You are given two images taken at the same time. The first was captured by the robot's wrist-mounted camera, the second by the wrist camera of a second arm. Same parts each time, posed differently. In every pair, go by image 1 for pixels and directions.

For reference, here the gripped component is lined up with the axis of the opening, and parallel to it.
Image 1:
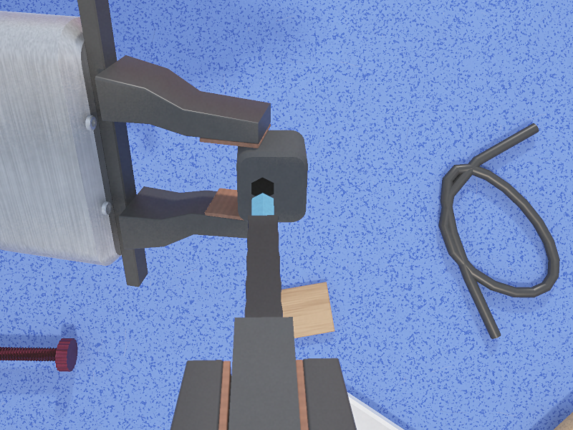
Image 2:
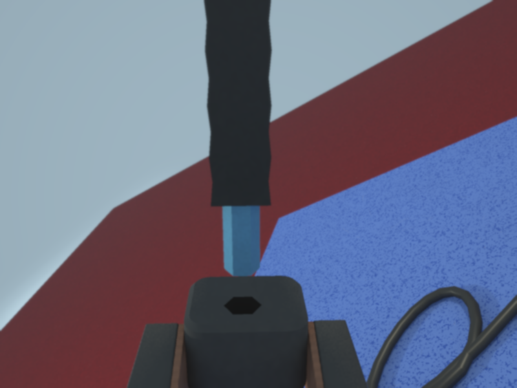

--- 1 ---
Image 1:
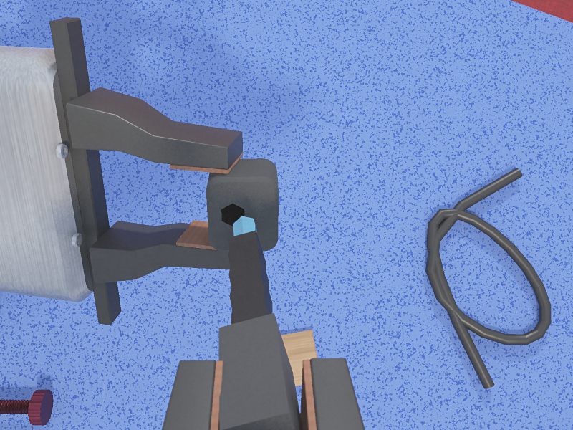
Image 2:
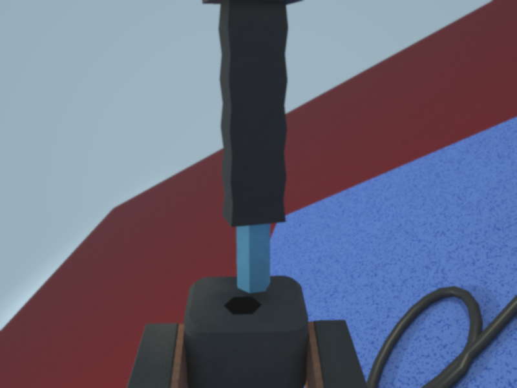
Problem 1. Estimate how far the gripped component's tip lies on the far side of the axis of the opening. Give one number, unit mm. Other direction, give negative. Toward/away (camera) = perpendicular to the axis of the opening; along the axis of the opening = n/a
2.2
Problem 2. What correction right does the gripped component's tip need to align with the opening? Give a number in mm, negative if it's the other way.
-4.1
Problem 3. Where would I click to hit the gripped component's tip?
(244, 225)
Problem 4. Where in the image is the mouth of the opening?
(233, 215)
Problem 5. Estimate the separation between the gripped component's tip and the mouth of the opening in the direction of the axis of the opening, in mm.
2.6
